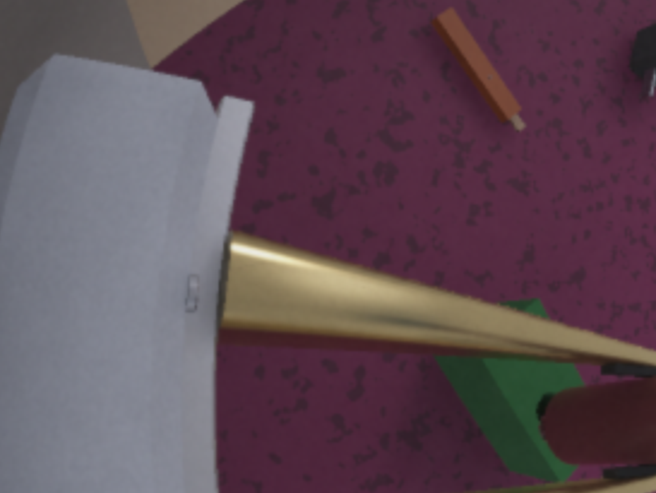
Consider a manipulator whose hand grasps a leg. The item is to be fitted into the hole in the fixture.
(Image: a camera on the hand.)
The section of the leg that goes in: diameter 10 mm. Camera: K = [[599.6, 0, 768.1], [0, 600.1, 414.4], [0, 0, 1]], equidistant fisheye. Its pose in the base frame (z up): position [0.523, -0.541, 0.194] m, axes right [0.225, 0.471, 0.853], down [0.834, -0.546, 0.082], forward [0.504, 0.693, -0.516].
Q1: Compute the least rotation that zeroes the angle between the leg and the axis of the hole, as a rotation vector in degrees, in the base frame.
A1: [3, 8, 0]
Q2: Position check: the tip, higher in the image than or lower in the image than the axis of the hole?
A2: Lower
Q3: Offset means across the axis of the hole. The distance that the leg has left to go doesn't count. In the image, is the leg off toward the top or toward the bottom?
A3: Bottom
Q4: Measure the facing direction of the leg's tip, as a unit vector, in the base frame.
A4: [0.13, -0.05, -0.99]
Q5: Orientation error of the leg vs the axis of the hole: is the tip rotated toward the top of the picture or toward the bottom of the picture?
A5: Down
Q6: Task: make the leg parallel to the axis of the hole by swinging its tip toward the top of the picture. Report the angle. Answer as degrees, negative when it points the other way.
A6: 8
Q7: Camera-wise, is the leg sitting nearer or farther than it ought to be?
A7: nearer
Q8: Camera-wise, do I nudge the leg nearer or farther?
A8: farther
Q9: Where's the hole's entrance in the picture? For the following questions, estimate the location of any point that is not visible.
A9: [550, 410]
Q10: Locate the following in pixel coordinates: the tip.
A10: [550, 428]
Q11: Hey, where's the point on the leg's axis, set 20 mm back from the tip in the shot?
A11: [590, 425]
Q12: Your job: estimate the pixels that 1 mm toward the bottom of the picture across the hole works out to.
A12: 3.0
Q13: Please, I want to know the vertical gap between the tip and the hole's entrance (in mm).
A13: 11
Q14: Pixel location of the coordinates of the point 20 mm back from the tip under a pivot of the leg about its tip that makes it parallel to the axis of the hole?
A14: [592, 434]
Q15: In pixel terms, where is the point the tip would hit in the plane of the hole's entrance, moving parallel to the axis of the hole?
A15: [530, 424]
